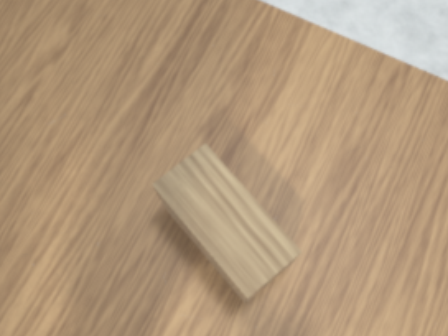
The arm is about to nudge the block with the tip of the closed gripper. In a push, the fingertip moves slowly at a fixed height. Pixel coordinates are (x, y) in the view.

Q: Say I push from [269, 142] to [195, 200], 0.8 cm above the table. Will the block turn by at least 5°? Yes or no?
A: Yes
